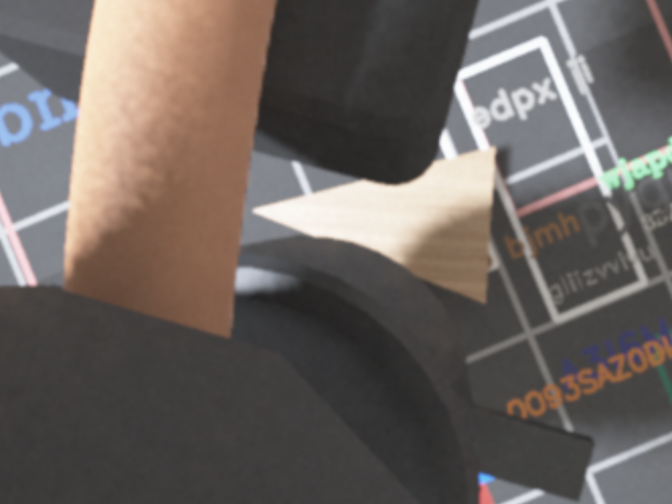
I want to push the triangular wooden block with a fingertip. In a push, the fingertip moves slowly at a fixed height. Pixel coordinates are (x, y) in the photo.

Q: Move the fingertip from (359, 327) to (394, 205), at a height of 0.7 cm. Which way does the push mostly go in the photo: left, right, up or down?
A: up

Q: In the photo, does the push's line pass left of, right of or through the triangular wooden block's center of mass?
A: Left of it

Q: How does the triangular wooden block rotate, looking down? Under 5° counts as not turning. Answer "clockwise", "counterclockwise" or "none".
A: clockwise
